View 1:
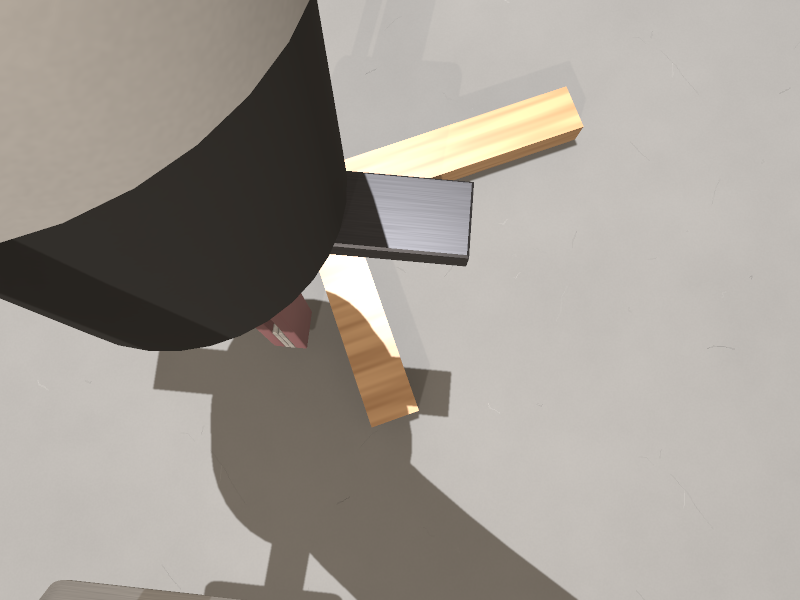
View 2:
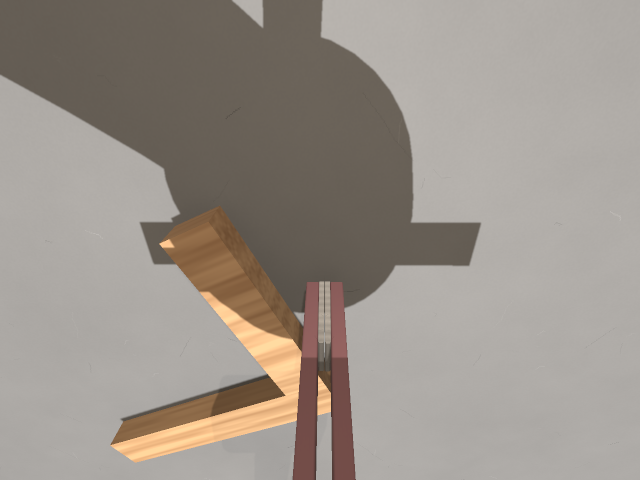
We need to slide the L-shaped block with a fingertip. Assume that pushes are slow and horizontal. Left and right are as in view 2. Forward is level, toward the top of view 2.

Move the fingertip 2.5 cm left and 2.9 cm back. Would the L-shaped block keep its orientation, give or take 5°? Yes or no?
Yes
